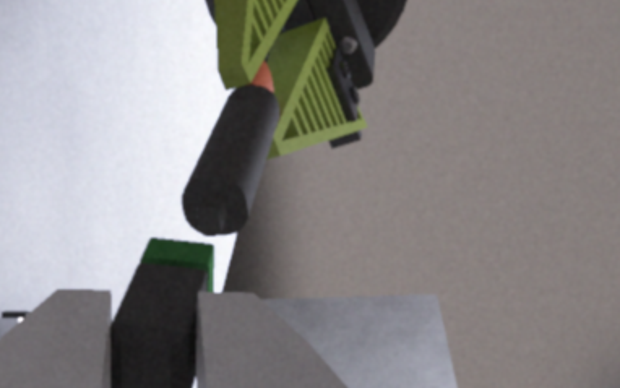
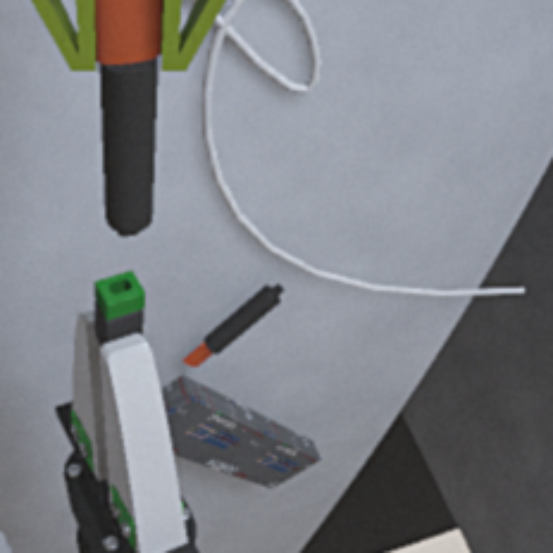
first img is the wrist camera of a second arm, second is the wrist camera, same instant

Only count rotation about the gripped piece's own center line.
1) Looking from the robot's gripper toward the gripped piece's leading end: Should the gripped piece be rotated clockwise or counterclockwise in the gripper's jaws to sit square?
clockwise

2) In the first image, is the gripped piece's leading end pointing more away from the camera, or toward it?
toward
